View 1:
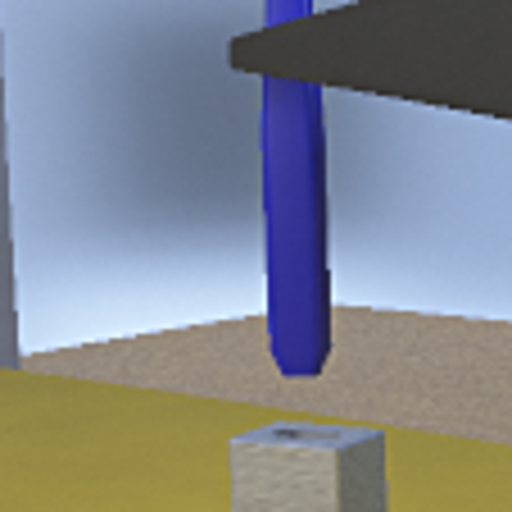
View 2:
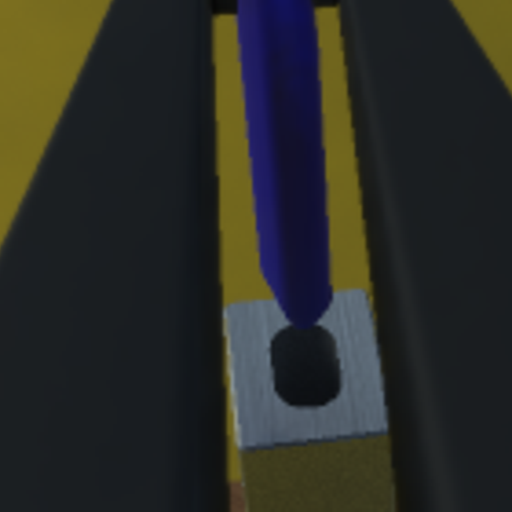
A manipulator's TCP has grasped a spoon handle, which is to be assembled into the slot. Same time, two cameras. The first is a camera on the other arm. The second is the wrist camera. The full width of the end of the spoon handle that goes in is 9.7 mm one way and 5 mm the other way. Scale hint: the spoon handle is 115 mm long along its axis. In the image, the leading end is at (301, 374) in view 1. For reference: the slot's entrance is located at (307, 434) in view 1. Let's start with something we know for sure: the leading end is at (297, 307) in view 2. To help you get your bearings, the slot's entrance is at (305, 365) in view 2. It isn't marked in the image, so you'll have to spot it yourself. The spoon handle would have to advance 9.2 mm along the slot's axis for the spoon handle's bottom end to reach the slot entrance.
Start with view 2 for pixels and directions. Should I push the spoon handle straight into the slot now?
No. Twist the spoon handle 16 deg clockwise, as seen from its top. Then slide it straight in.
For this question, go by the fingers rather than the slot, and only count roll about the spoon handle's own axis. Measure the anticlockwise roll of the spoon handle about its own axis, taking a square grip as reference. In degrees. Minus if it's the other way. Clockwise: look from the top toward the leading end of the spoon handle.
19
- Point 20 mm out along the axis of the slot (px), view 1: (302, 303)
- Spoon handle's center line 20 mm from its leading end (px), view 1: (296, 242)
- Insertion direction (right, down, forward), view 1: [0.03, 0.94, 0.33]
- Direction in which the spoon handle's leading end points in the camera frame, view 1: [0.03, 0.94, 0.33]
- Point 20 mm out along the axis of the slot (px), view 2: (296, 239)
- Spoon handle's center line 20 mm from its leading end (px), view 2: (287, 168)
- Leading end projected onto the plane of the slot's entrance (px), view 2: (302, 362)
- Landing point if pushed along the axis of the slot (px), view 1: (303, 434)
